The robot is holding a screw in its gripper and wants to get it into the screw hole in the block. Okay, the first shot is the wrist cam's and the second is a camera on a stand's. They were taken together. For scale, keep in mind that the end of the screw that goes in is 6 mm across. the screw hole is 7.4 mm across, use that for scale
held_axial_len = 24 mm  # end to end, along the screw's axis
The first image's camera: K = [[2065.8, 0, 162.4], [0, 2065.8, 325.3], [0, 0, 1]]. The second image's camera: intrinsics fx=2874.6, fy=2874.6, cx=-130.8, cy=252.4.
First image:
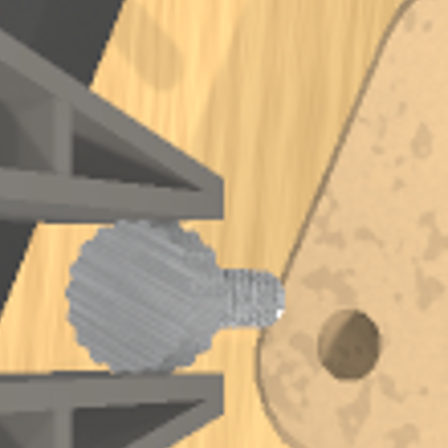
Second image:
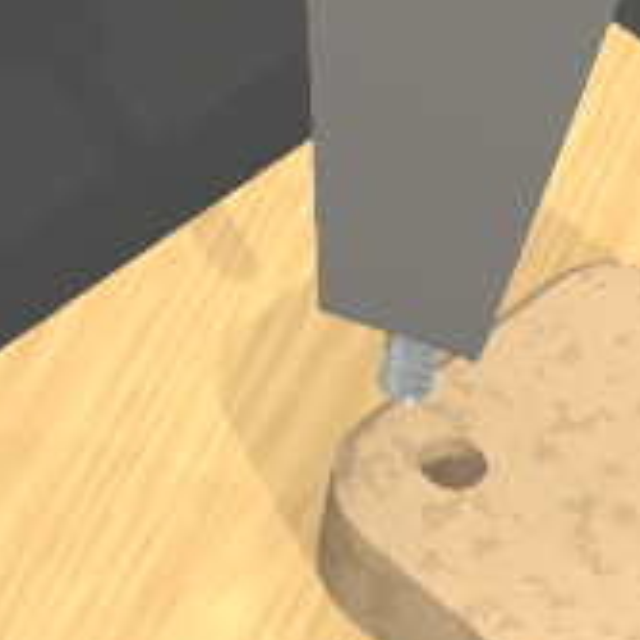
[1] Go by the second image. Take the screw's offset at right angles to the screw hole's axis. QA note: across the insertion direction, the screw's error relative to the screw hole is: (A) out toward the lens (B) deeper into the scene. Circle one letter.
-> B
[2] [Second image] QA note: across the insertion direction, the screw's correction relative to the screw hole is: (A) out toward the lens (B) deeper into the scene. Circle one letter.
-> A
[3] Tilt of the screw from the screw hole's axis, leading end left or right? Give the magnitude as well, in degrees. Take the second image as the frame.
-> left, 1°
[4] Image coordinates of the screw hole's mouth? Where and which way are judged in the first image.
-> [348, 345]
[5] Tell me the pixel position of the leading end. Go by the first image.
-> [261, 299]
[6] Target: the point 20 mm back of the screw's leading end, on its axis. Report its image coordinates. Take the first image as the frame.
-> [153, 297]
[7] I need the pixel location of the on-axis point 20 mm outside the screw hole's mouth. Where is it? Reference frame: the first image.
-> [245, 342]
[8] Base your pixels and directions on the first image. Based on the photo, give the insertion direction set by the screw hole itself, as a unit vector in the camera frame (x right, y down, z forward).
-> [0.56, 0.02, 0.83]
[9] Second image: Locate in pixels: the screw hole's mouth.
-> [452, 462]
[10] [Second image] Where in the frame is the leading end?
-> [404, 384]
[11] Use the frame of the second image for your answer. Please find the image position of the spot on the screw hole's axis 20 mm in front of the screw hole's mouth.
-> [481, 345]
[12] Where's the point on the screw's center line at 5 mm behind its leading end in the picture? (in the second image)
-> [410, 356]
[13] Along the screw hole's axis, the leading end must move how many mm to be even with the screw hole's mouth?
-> 4.7 mm
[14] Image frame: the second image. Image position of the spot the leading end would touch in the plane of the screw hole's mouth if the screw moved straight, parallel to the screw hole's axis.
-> [398, 411]
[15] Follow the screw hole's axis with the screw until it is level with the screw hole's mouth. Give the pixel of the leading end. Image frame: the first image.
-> [285, 300]
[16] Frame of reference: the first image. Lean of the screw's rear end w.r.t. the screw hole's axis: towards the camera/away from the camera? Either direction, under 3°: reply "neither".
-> neither
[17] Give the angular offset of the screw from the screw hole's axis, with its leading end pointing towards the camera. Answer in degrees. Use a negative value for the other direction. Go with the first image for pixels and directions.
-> -1
